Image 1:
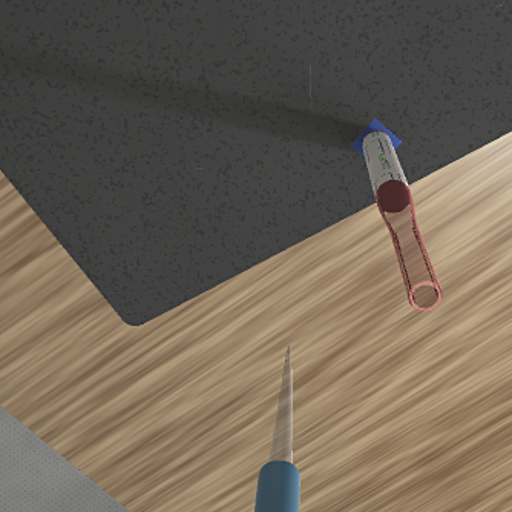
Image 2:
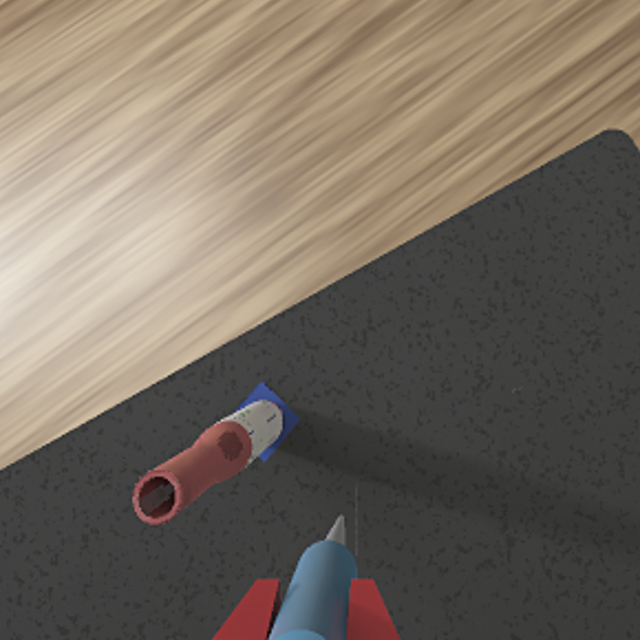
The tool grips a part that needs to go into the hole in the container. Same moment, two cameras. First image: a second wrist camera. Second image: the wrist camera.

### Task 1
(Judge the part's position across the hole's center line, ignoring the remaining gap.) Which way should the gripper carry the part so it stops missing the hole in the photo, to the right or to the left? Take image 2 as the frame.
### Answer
It should carry it to the left.

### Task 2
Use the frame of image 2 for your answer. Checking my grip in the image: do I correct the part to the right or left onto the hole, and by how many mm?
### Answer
Left, 43 mm

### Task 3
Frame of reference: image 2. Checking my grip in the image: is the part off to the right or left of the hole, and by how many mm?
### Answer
Right, 43 mm
